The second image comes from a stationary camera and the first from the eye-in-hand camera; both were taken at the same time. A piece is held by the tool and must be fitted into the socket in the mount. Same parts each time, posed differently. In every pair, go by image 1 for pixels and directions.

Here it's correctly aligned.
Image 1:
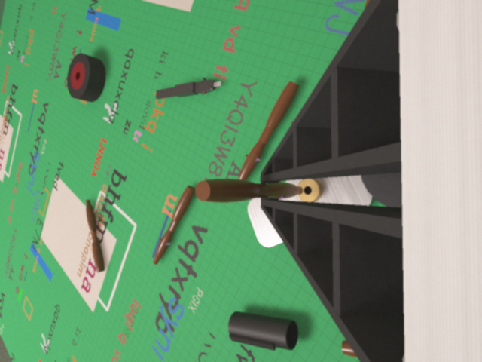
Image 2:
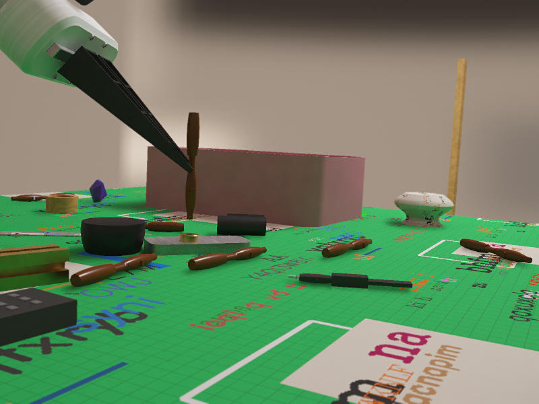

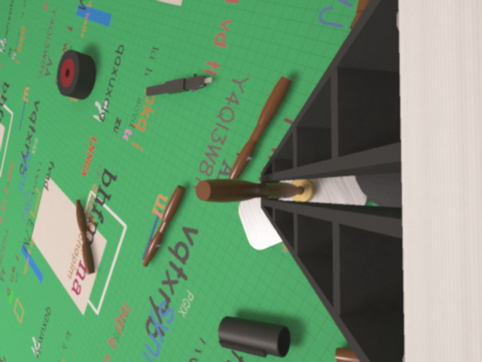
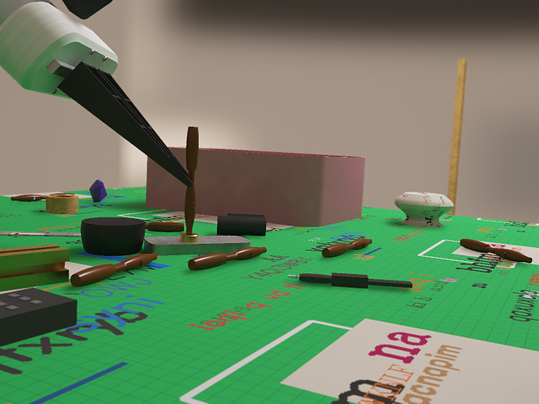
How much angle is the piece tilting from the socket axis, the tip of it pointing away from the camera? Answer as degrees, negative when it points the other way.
0

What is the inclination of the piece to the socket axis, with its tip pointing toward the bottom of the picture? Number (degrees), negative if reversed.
0
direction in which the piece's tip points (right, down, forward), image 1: [0.59, 0.02, 0.81]

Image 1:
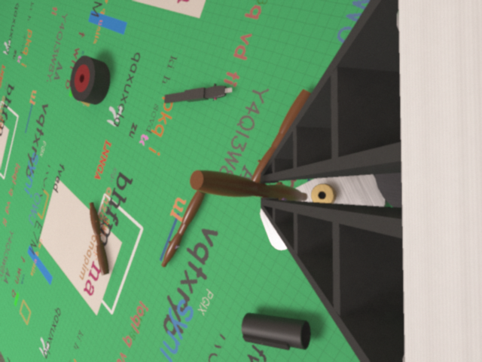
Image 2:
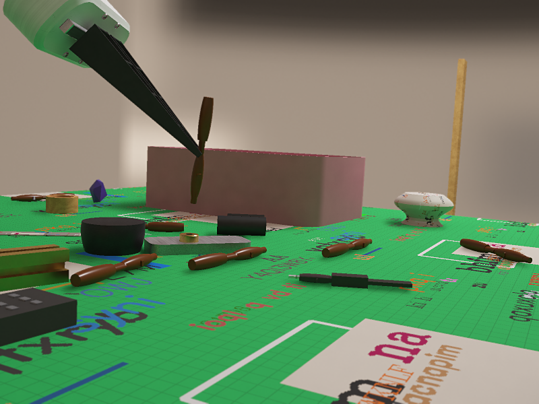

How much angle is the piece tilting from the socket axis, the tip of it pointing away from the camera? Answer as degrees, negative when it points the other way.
-6

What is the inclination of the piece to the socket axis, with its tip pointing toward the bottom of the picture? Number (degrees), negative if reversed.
6
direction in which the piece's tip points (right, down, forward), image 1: [0.65, 0.11, 0.75]
